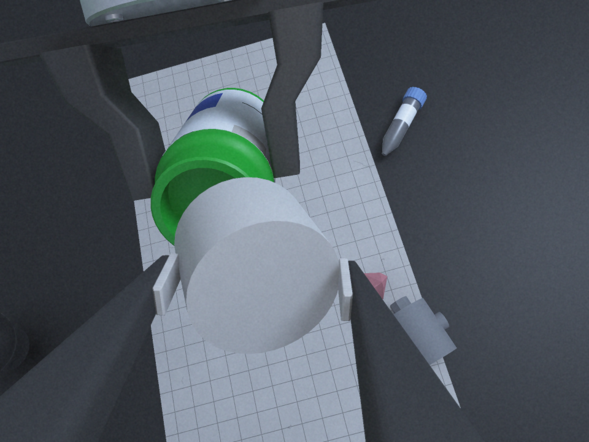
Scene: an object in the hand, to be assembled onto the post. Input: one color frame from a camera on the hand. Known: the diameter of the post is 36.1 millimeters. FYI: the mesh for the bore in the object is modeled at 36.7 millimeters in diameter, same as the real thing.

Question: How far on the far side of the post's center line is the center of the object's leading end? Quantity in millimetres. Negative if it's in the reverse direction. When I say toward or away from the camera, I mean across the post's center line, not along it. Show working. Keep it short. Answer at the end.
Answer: Leading end at (242, 238), post at (207, 211)
Gap along the axis ≈ 10.0 mm
Pushed straight on, it lands at (245, 223)
Its miss has a component of 2.0 px away from the camera
Scale that way ≈ 2.75 px/mm
Offset = 2.0 / 2.75 = 0.7 mm
So: 0.7
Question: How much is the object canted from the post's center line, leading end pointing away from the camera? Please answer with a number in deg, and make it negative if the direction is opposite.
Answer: 5
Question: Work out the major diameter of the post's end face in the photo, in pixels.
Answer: 111 px
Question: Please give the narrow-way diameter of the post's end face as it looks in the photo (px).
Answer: 95 px
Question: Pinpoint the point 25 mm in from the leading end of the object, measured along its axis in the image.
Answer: (264, 285)
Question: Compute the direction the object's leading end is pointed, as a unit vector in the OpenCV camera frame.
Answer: [-0.31, -0.45, 0.84]
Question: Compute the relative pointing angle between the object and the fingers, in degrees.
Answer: 20°
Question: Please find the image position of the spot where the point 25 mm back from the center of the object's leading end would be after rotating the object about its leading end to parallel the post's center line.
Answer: (233, 288)
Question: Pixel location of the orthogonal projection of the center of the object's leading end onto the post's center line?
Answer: (202, 226)
